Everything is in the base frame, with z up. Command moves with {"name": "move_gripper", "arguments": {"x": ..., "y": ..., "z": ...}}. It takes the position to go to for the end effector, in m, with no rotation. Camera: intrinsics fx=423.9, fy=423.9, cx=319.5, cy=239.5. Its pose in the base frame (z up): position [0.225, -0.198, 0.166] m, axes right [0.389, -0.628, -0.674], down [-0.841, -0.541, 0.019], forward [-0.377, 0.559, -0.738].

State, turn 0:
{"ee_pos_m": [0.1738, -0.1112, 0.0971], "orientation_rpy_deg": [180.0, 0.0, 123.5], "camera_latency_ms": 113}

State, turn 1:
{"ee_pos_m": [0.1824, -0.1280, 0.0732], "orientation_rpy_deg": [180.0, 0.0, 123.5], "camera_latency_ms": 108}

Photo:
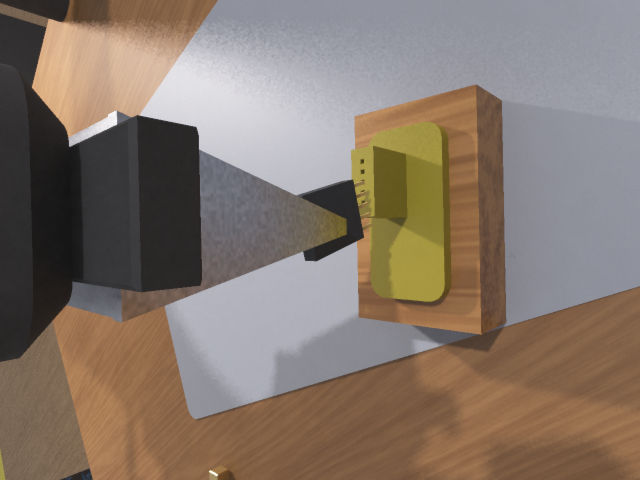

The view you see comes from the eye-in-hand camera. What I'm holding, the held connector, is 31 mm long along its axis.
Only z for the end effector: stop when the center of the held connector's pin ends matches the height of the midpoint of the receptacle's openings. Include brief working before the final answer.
Now at [0.1824, -0.1280, 0.0732]
Move by [0.0000, 0.0000, -0.0032]
x: 0.1824 + 0.0000 = 0.1824
y: -0.1280 + 0.0000 = -0.1280
z: 0.0732 - 0.0032 = 0.0700
Answer: {"name": "move_gripper", "arguments": {"x": 0.1824, "y": -0.1280, "z": 0.0700}}
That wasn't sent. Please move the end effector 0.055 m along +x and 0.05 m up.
{"name": "move_gripper", "arguments": {"x": 0.2374, "y": -0.1280, "z": 0.1232}}
